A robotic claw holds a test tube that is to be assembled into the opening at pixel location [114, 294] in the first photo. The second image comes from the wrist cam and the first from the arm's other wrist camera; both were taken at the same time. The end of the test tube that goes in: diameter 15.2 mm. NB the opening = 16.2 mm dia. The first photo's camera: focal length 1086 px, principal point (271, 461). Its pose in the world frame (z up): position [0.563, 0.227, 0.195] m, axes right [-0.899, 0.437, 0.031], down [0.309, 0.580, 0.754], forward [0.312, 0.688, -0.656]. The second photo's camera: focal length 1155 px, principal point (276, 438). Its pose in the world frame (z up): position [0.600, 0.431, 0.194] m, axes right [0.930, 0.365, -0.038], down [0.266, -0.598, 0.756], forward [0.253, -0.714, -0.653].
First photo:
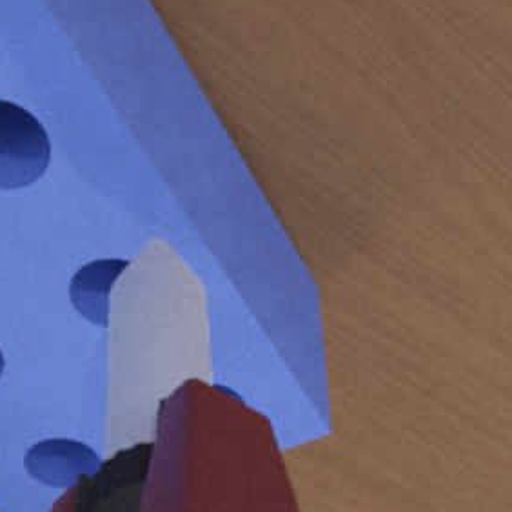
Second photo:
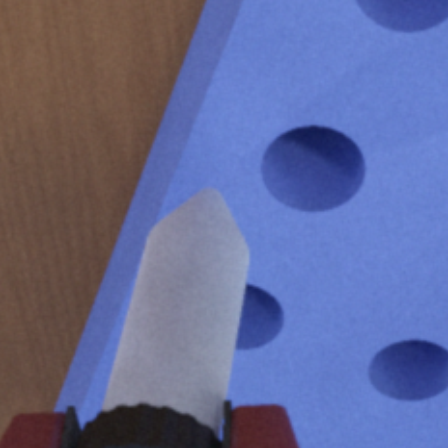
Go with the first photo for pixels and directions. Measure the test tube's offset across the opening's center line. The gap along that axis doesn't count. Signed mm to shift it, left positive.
7 mm
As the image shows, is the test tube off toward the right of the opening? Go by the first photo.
Yes
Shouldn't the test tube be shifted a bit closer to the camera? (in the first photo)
No
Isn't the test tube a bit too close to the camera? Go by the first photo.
Yes
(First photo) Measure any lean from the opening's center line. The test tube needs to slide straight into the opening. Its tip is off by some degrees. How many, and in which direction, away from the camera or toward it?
2 degrees, away from the camera.
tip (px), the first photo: (157, 247)
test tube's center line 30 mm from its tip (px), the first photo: (160, 370)
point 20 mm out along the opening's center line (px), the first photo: (107, 374)
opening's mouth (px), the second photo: (313, 170)
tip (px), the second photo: (210, 197)
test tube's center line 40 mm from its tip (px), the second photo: (170, 380)
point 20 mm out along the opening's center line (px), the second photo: (310, 254)
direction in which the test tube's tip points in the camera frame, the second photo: [0.09, -0.74, 0.67]
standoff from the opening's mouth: 4 mm
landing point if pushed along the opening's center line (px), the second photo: (212, 181)
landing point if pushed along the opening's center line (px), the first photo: (158, 232)
